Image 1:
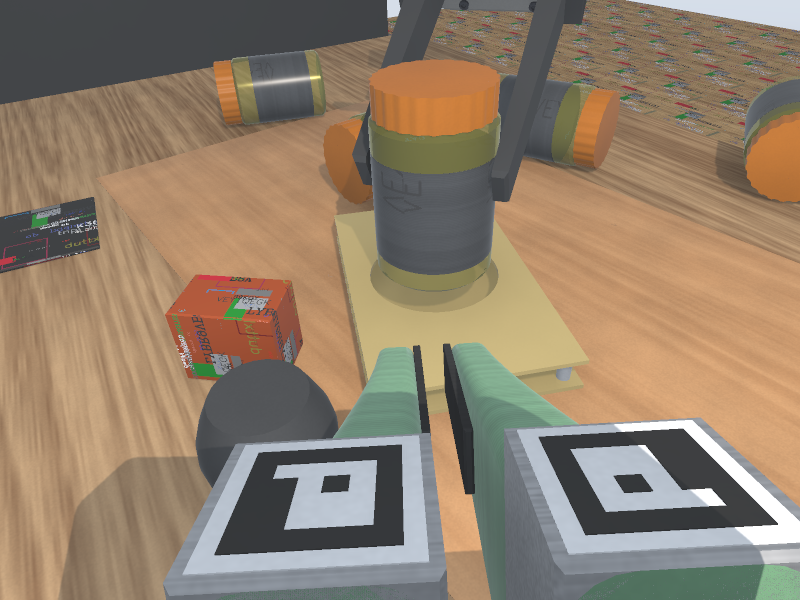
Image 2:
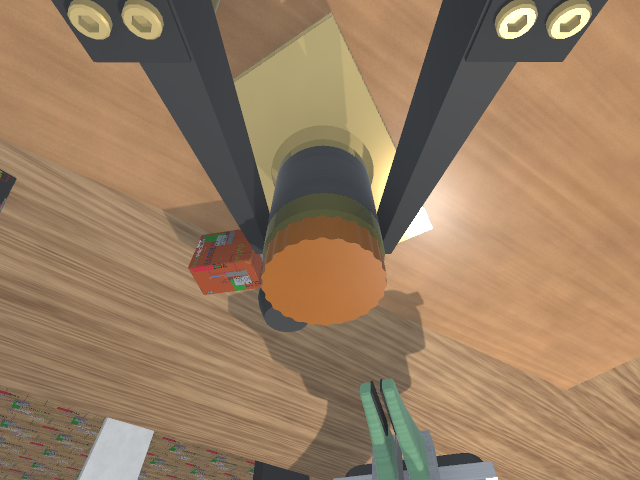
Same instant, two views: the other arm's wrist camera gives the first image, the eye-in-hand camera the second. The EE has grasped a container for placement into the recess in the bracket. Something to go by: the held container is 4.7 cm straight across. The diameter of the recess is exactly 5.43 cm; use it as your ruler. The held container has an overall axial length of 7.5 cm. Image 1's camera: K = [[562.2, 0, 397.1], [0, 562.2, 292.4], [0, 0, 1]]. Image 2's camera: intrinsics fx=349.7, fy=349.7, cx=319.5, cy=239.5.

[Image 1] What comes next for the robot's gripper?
It's lined up and straight, so guide it straight in.
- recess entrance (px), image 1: [433, 272]
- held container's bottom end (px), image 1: [433, 261]
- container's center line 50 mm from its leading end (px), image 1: [433, 147]
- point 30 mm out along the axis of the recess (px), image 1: [433, 209]
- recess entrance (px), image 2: [322, 175]
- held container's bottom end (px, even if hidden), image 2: [322, 180]
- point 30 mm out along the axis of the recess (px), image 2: [323, 206]
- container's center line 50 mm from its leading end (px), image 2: [323, 241]
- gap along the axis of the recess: 5.7 mm
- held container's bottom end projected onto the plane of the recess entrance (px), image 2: [322, 175]
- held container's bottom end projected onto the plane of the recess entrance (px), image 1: [433, 272]
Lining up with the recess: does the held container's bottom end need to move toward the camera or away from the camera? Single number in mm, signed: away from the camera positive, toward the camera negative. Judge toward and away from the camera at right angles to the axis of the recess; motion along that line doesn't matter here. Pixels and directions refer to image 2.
0.0
